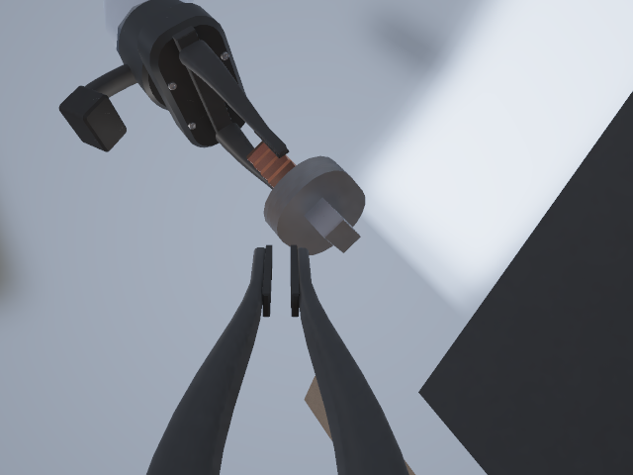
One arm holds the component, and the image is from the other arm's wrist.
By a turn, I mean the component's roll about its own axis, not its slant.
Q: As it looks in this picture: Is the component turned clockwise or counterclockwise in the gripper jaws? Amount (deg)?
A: counterclockwise, 19°
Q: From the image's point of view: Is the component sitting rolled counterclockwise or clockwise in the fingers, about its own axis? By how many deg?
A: counterclockwise, 19°
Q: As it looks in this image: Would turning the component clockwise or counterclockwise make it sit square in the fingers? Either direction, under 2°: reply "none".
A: clockwise
